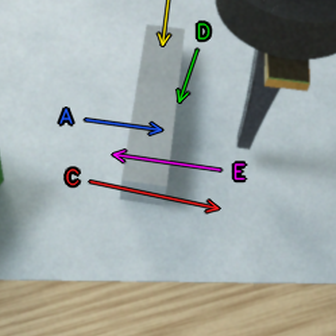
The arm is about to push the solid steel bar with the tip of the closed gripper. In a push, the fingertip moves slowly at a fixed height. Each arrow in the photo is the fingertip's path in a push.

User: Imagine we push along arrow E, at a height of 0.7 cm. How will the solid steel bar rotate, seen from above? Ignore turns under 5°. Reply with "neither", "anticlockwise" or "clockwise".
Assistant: clockwise

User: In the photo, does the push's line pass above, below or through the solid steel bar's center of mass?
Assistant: Below it

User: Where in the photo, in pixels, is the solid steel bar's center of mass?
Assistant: (154, 109)

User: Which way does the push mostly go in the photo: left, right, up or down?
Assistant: left

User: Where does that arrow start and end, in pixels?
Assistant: From (220, 169) to (113, 154)
